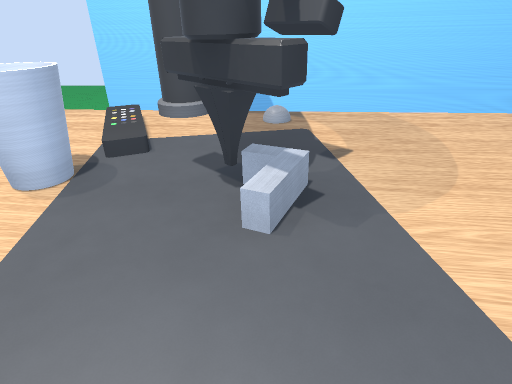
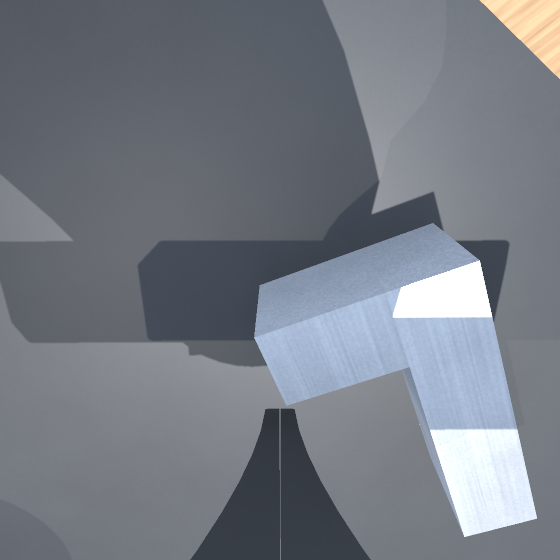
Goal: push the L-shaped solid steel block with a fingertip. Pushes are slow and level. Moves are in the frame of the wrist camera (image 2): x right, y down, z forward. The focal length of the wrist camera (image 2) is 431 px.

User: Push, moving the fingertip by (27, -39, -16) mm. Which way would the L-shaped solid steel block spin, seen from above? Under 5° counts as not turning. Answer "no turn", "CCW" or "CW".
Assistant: CW
